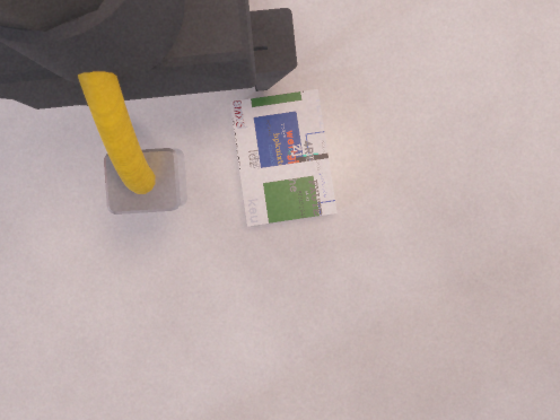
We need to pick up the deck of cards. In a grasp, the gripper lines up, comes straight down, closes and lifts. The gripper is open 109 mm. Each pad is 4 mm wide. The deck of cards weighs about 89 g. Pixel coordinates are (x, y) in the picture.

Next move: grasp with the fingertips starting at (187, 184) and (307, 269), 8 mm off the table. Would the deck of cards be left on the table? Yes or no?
Yes
